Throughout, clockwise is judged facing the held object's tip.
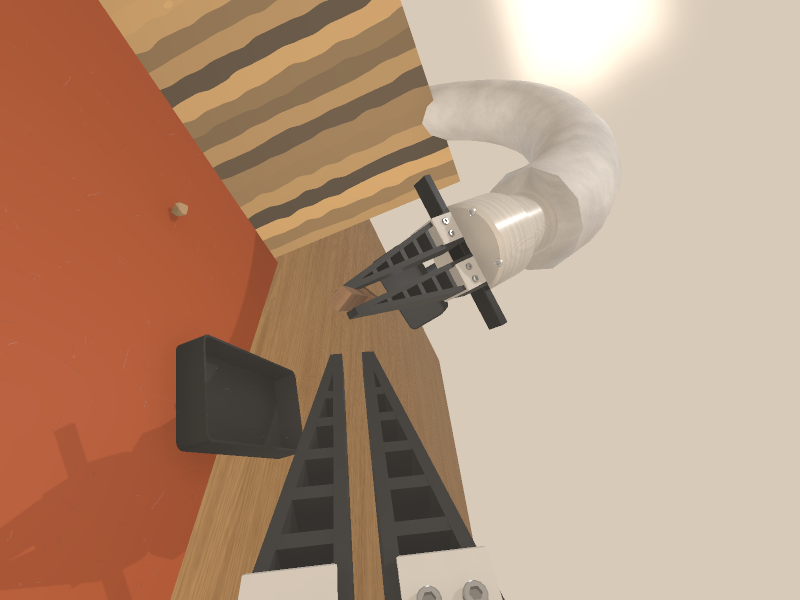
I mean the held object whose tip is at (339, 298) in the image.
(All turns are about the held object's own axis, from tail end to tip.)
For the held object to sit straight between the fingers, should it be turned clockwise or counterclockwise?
Clockwise
